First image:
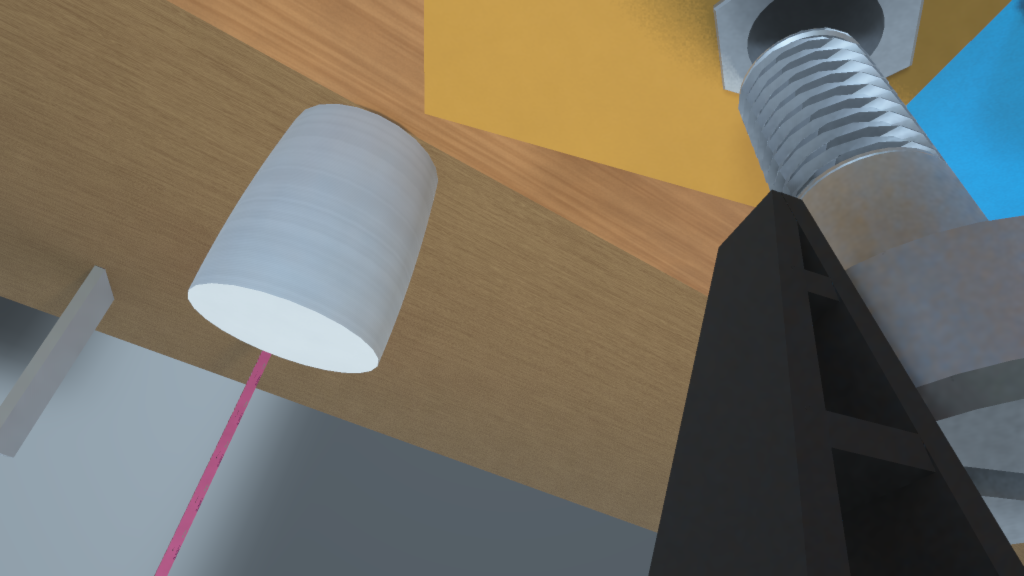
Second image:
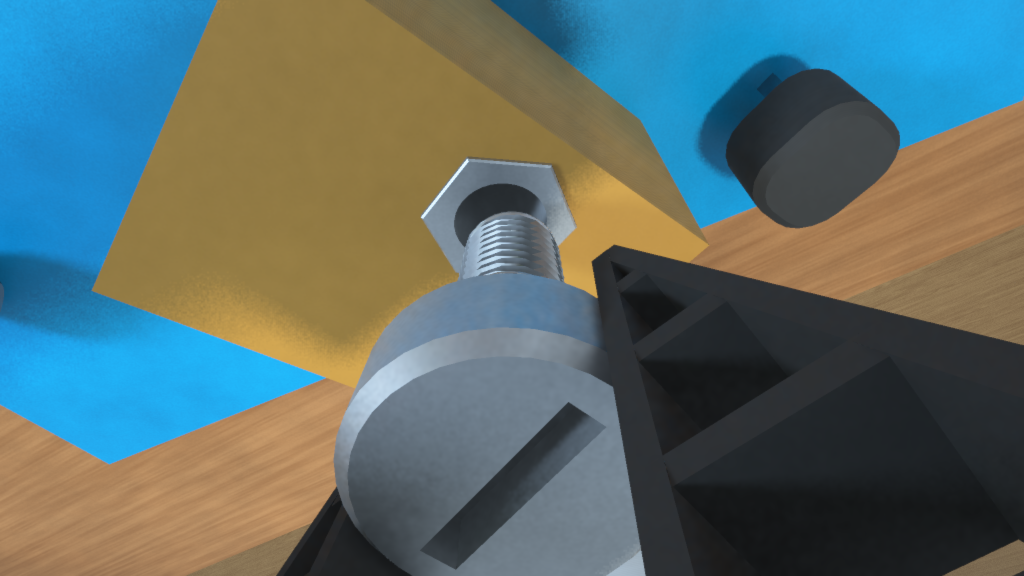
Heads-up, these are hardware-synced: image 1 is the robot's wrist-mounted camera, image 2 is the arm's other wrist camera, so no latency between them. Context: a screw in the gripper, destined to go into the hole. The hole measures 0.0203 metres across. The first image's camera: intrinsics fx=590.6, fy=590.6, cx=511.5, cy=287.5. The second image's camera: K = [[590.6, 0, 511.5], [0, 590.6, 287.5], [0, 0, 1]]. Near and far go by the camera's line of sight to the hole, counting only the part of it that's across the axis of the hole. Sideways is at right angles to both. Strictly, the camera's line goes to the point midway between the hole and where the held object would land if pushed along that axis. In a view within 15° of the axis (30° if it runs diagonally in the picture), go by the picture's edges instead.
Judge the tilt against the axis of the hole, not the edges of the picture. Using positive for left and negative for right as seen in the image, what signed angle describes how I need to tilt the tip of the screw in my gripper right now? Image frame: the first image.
-16°
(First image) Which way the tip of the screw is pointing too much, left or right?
It points too much to the left.
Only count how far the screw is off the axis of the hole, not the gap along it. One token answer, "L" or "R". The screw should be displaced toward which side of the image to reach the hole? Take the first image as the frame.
R
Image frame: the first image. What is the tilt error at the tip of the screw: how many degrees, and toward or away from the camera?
8° away from the camera
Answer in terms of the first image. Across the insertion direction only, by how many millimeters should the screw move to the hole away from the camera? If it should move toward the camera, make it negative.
-2.0 mm
